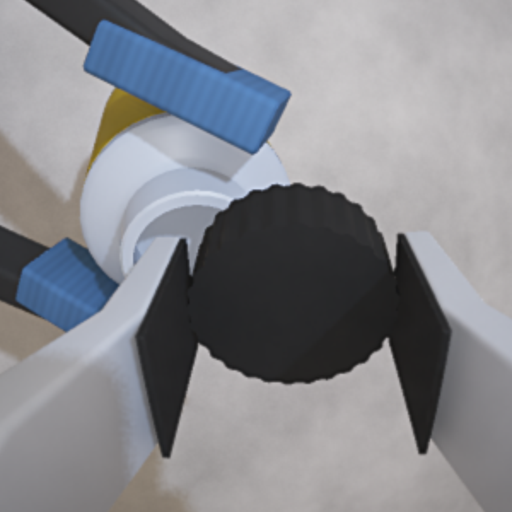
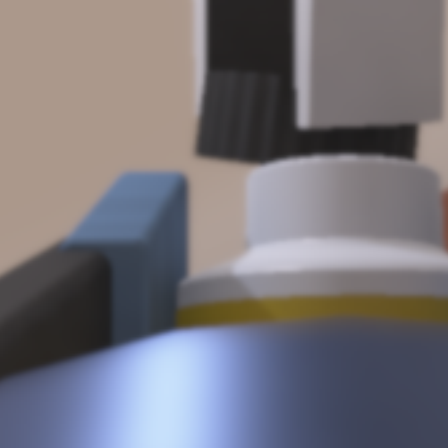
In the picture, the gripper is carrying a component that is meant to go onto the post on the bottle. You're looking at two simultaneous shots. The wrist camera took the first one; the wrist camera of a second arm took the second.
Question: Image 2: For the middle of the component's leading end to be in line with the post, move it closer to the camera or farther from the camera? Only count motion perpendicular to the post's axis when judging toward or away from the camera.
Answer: Closer
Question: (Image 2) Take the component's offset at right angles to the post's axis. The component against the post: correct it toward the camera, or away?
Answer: toward the camera
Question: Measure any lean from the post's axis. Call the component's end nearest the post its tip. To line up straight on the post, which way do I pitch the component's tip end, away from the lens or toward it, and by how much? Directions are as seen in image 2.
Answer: Toward the lens, 12.6°
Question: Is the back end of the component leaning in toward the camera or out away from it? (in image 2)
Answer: toward
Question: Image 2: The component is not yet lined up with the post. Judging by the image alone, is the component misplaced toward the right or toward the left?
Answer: Toward the left
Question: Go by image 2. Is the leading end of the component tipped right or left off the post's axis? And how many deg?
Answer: 6.7° left
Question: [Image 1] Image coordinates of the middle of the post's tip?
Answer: x=194, y=259
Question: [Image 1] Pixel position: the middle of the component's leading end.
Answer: x=292, y=267
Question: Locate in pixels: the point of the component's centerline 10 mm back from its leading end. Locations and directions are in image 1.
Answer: x=293, y=301
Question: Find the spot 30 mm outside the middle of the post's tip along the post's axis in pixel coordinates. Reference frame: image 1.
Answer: x=215, y=373
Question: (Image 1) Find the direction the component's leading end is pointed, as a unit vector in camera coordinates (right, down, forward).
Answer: [0.04, -0.43, 0.90]
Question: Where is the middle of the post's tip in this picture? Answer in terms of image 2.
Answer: x=344, y=175
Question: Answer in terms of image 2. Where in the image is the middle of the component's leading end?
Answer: x=304, y=168
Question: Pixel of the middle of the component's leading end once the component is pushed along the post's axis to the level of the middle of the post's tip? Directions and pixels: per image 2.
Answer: x=304, y=196
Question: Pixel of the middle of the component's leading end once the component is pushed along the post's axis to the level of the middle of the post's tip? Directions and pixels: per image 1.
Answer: x=286, y=254
